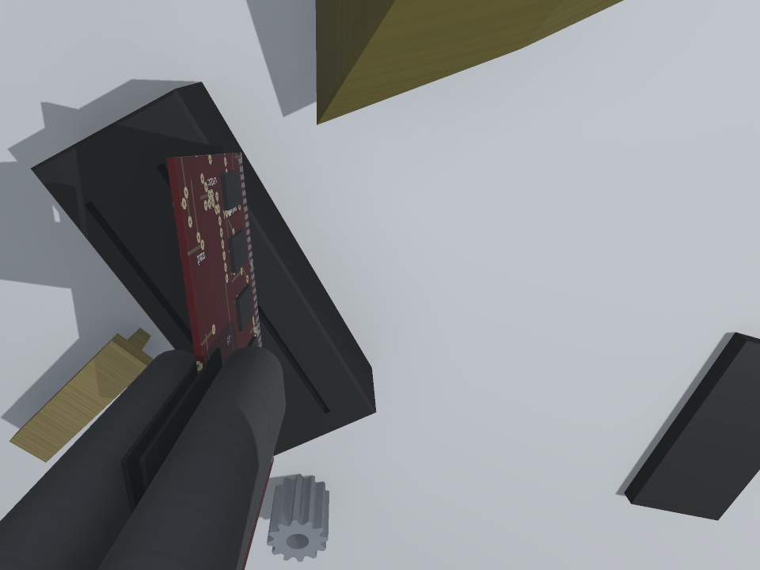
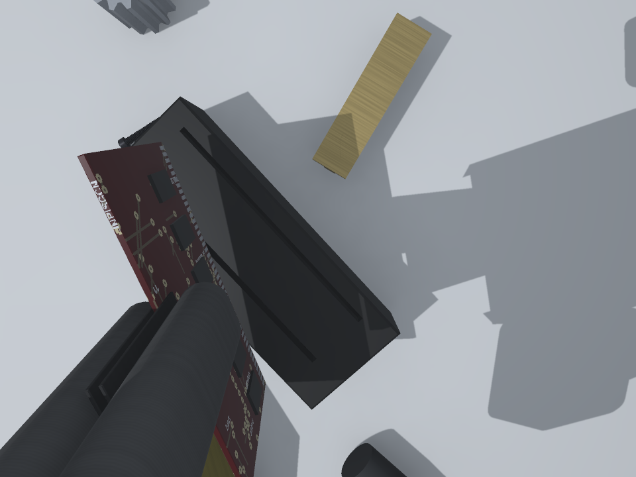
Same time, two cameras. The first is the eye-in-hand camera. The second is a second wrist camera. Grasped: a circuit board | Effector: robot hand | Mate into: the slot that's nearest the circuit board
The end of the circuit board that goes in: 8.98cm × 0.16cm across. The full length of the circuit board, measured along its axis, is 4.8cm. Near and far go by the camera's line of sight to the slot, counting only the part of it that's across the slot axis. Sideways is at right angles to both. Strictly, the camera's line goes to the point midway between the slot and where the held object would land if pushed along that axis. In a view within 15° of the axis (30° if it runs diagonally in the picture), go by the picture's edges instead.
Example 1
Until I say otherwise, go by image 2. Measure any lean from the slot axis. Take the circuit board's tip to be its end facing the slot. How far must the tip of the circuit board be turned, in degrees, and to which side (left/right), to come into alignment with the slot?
4 degrees, right

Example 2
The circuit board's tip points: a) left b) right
a

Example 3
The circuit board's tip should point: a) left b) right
b

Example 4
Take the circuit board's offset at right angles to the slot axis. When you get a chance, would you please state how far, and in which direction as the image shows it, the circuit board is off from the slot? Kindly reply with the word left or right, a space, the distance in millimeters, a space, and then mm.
left 2 mm

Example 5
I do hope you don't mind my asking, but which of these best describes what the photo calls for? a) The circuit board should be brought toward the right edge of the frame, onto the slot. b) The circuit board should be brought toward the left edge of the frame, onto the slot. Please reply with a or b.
a

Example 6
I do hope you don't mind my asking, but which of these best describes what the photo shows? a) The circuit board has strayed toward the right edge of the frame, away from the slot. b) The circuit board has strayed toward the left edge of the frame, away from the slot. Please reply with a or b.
b

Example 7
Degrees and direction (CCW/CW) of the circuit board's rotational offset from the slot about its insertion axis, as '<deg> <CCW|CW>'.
24 CW

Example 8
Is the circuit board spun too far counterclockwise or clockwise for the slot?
Clockwise

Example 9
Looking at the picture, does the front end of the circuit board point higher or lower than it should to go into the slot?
higher
